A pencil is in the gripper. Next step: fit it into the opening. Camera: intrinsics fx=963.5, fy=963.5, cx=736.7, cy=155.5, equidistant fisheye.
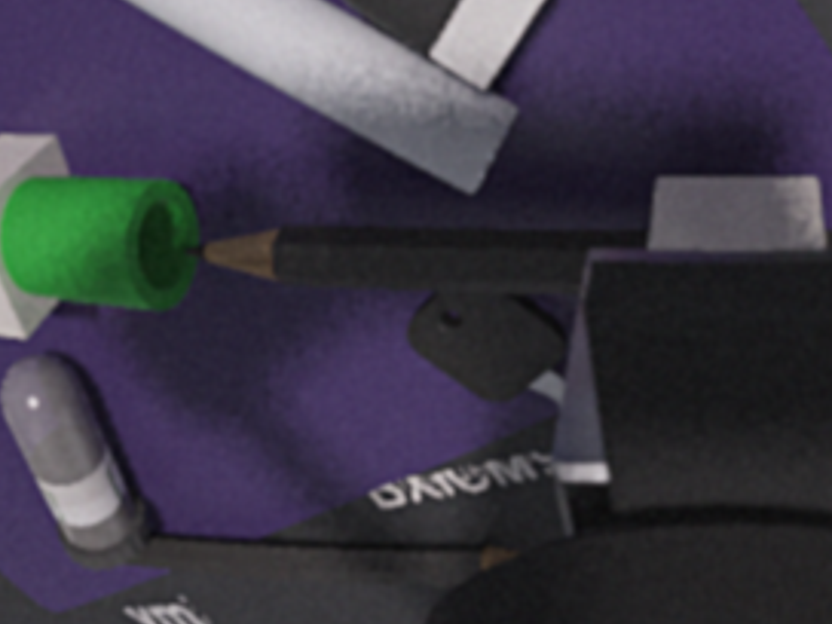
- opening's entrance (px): (164, 245)
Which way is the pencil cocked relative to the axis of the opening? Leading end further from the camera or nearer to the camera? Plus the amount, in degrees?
2.1 deg nearer
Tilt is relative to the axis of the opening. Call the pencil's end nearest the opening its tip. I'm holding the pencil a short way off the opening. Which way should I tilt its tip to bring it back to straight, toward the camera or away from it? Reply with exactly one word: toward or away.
away
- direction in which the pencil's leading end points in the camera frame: [-1.00, 0.00, 0.00]
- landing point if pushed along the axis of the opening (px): (163, 249)
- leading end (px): (186, 251)
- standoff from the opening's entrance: 5.1 mm
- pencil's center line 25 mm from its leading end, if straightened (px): (309, 259)
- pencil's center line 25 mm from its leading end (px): (312, 256)
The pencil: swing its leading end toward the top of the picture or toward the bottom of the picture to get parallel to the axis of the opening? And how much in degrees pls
1.1 deg up
